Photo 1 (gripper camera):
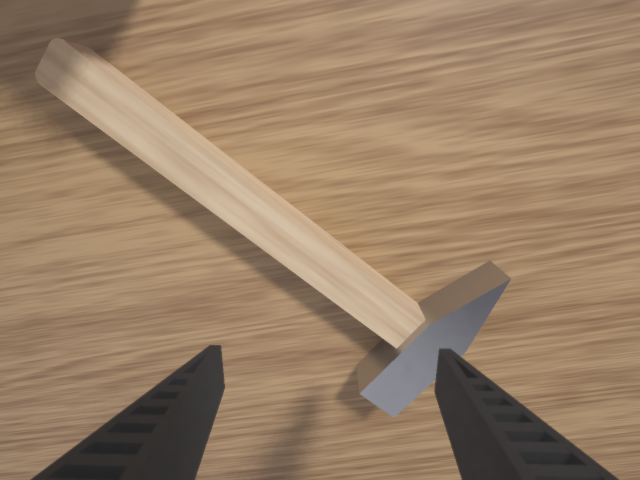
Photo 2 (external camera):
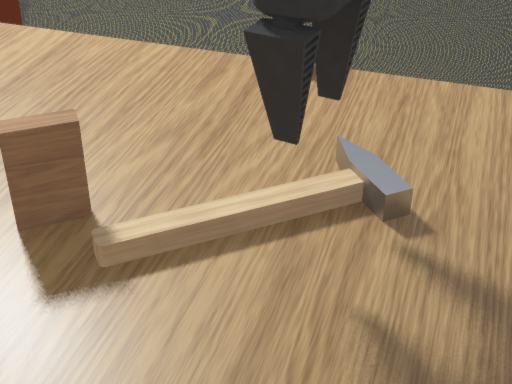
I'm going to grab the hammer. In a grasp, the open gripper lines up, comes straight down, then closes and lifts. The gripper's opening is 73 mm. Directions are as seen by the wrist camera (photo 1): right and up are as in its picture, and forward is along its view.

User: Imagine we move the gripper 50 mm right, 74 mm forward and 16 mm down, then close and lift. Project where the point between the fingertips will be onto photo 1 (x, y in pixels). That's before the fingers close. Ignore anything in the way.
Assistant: (418, 351)

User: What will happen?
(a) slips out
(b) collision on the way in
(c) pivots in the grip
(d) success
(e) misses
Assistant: d

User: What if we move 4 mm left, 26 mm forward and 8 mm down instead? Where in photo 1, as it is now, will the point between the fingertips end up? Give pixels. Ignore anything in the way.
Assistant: (318, 366)

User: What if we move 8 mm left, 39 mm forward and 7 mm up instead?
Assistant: (309, 322)

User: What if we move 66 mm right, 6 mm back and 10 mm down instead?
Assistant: (532, 405)

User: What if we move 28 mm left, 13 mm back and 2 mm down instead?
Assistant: (237, 389)
